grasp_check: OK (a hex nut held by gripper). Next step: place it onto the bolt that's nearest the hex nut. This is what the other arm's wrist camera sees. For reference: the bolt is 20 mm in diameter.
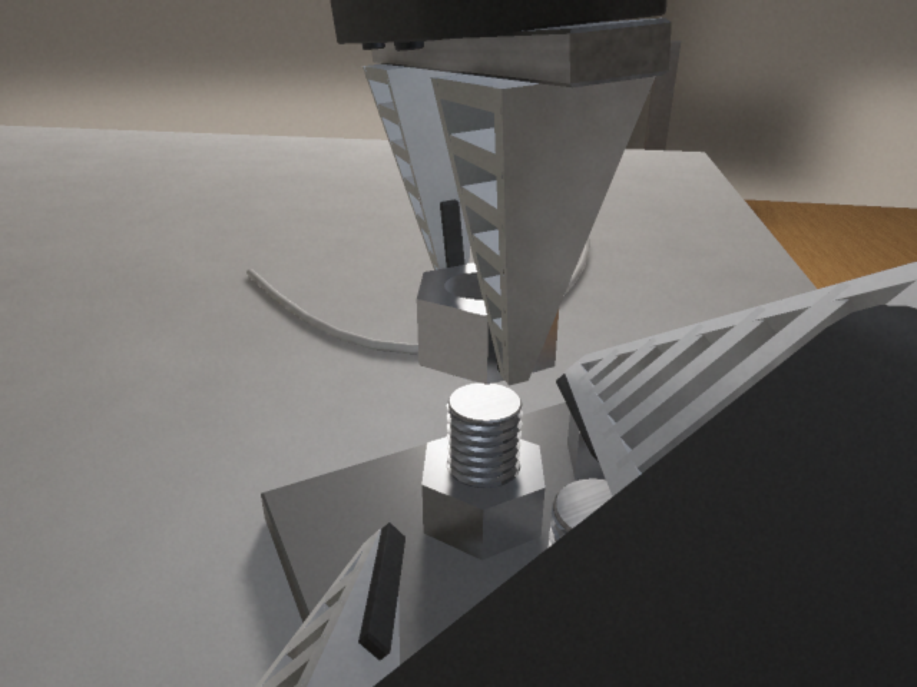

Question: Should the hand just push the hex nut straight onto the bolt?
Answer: Yes. It's lined up and straight, so guide it straight on.
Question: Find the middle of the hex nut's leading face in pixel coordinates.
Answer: [486, 349]
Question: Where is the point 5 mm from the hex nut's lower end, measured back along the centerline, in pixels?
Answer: [486, 331]
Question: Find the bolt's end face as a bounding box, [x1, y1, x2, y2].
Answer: [450, 383, 519, 419]
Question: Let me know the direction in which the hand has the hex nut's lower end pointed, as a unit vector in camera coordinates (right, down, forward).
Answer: [0.00, 0.90, 0.43]
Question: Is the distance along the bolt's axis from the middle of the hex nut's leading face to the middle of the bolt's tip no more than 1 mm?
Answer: no
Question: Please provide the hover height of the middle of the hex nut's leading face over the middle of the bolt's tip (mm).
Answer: 15 mm
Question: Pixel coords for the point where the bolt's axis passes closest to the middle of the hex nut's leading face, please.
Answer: [486, 349]
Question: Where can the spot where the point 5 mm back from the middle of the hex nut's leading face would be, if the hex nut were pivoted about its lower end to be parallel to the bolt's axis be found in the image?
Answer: [486, 331]
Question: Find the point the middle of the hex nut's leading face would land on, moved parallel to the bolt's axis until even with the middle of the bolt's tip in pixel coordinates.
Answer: [485, 400]
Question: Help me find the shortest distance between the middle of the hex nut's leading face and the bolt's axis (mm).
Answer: 0 mm
